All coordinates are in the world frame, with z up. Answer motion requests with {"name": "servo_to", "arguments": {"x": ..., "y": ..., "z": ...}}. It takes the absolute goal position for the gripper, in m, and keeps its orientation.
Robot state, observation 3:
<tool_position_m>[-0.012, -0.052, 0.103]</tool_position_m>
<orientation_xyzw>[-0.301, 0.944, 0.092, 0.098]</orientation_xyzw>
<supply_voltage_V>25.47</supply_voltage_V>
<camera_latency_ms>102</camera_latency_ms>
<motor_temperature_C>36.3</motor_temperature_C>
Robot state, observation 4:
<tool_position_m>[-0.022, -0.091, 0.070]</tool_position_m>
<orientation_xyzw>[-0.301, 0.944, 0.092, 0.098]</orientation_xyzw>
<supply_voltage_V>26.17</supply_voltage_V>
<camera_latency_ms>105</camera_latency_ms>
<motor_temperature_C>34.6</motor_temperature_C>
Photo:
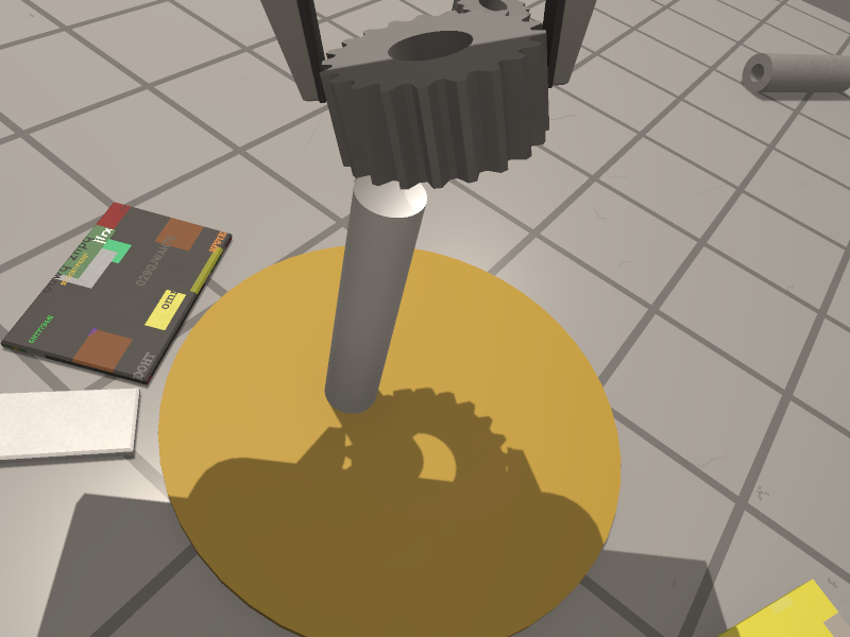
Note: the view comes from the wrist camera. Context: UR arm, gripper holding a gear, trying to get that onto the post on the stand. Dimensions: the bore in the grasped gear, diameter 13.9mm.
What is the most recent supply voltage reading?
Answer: 26.17 V
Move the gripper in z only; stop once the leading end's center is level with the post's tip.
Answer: {"name": "servo_to", "arguments": {"x": -0.022, "y": -0.091, "z": 0.059}}
